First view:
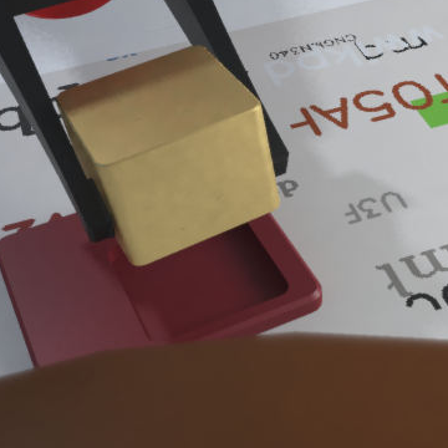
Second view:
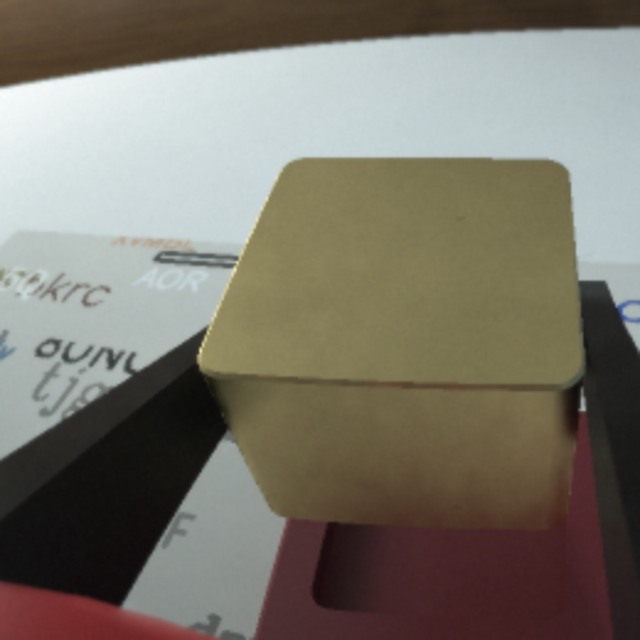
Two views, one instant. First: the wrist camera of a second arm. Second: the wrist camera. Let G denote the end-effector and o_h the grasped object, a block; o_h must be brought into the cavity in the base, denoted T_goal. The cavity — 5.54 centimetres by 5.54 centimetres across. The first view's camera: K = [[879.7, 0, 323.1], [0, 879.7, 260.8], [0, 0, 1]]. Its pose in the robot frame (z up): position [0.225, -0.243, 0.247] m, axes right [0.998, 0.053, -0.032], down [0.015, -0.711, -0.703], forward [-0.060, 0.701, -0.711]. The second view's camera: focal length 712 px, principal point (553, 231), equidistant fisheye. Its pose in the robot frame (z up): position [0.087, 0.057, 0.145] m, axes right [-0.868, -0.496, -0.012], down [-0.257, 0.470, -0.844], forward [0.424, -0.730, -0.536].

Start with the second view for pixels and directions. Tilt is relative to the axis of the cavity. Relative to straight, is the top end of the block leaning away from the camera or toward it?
It leans 7 degrees toward the camera.

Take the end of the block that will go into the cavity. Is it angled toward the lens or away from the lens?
Away from the lens

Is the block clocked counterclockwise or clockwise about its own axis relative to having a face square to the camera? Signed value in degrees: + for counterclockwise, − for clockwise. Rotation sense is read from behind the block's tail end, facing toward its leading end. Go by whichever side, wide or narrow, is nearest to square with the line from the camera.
-12
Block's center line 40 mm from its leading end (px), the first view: (154, 99)
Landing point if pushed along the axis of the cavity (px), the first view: (196, 269)

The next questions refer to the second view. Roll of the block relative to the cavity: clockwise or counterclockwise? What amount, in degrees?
Counterclockwise, 1°

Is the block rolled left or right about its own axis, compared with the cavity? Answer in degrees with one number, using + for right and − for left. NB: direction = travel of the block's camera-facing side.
1
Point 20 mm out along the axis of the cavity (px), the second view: (434, 458)
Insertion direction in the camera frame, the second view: [0.01, 0.84, 0.54]
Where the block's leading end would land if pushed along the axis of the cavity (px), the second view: (446, 511)
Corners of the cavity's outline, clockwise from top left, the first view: (104, 249), (235, 203), (293, 290), (151, 346)

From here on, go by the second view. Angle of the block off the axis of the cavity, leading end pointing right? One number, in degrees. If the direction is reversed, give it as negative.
-1
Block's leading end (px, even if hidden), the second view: (424, 405)
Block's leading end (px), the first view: (182, 198)
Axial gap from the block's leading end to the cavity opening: 36 mm
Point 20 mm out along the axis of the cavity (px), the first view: (189, 231)
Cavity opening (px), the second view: (445, 512)

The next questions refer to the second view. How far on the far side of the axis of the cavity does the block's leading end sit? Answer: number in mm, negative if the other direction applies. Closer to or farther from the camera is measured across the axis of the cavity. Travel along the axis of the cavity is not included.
0
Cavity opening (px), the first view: (196, 269)
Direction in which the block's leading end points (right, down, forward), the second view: [-0.04, 0.78, 0.62]
